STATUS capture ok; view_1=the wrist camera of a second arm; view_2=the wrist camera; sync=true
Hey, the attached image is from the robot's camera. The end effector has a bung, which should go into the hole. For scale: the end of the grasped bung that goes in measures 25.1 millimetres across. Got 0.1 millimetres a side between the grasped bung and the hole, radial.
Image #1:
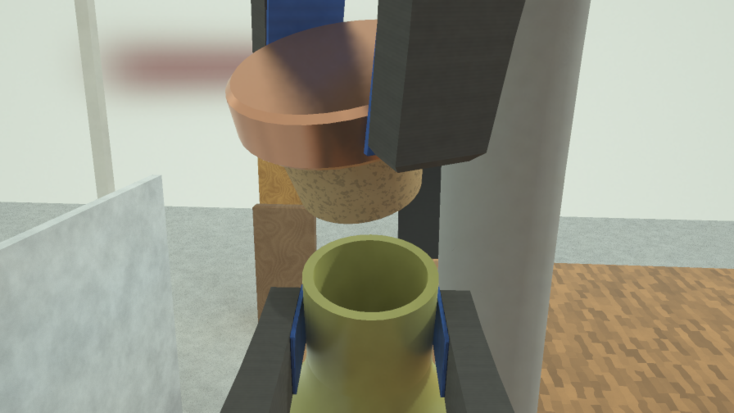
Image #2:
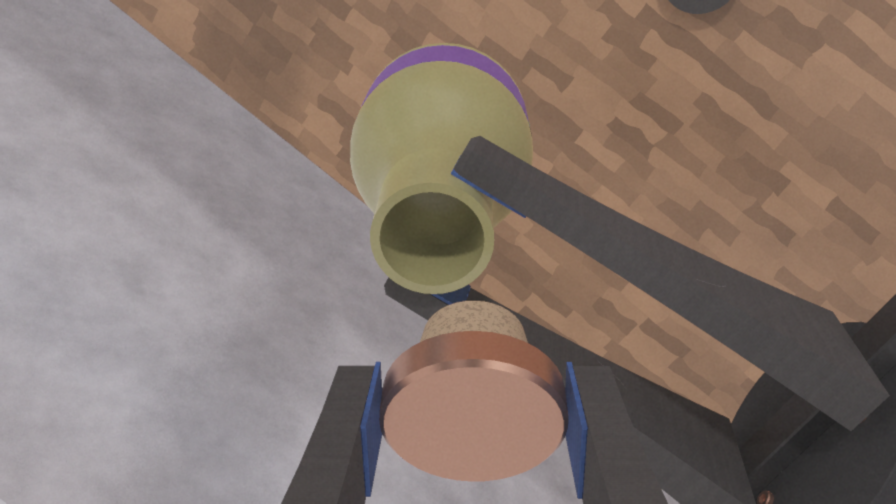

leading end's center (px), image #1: [360, 185]
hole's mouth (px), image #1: [370, 273]
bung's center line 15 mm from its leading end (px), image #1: [346, 109]
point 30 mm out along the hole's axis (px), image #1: [372, 151]
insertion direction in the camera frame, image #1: [-0.01, 0.85, 0.53]
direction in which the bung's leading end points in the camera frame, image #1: [0.15, 0.79, 0.60]
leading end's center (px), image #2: [473, 338]
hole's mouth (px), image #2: [431, 240]
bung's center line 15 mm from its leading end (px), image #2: [473, 393]
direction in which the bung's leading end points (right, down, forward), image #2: [0.03, -0.62, 0.78]
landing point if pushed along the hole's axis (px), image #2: [473, 269]
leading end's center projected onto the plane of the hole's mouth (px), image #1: [360, 312]

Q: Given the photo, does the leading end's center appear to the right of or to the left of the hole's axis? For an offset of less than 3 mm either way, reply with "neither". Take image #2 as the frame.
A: right

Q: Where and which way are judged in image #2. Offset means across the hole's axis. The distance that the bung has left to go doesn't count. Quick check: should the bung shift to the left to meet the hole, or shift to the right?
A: It should shift to the left.

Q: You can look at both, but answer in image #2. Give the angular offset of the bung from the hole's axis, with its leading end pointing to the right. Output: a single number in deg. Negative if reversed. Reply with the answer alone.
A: -0.4

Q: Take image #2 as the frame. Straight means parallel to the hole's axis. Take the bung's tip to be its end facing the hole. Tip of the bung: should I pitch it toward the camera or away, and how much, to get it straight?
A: Away, 10.5°

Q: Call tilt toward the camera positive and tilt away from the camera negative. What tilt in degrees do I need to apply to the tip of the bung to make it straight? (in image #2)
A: -10.5°

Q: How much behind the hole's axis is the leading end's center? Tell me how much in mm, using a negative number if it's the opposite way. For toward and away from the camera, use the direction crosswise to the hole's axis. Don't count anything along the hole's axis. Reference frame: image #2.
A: 7.5

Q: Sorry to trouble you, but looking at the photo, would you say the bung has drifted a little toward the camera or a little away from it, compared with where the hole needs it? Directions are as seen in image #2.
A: away
